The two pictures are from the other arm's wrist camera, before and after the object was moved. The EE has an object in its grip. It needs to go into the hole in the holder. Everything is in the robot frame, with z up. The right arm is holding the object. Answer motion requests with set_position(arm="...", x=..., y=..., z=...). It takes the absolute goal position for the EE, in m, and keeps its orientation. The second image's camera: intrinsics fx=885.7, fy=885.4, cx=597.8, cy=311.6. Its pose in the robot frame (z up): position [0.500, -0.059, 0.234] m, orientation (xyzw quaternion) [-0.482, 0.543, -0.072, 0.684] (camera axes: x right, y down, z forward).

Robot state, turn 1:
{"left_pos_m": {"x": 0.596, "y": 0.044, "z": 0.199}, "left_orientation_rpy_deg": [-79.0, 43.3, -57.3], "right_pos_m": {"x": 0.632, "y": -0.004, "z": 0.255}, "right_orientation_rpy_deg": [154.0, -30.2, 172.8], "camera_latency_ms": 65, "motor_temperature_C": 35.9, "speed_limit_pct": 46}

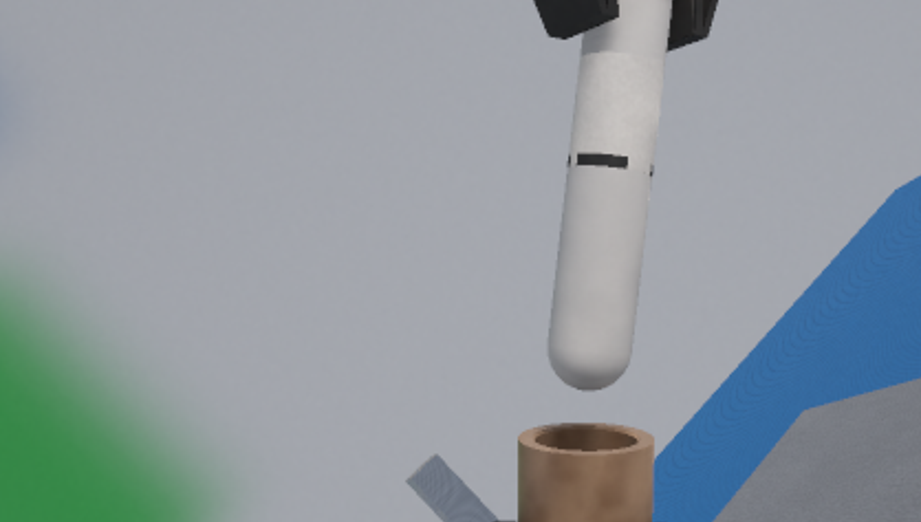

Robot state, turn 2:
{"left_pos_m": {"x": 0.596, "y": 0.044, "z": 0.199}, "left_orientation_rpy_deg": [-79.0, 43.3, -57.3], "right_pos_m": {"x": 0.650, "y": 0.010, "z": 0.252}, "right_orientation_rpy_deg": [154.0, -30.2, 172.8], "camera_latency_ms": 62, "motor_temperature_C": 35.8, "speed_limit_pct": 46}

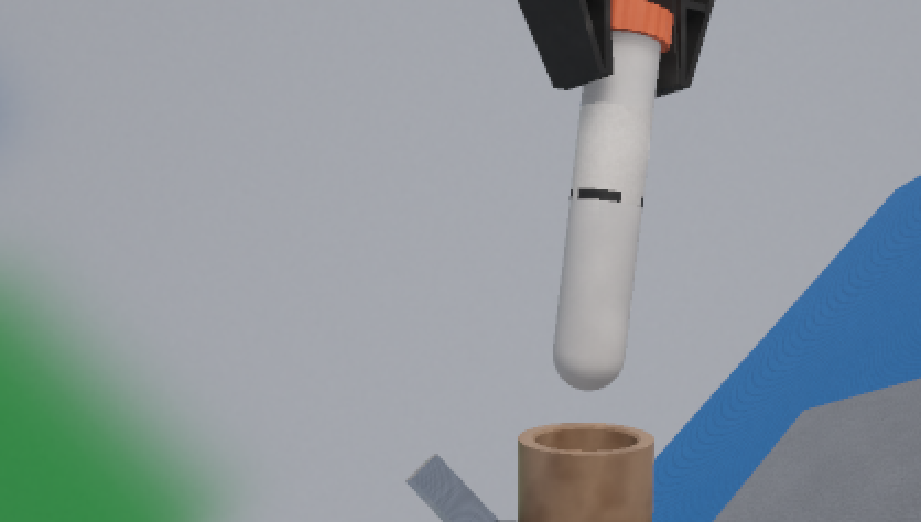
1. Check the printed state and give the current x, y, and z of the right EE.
{"x": 0.650, "y": 0.010, "z": 0.252}
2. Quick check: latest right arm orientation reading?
[154.0, -30.2, 172.8]
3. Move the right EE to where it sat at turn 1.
set_position(arm="right", x=0.632, y=-0.004, z=0.255)
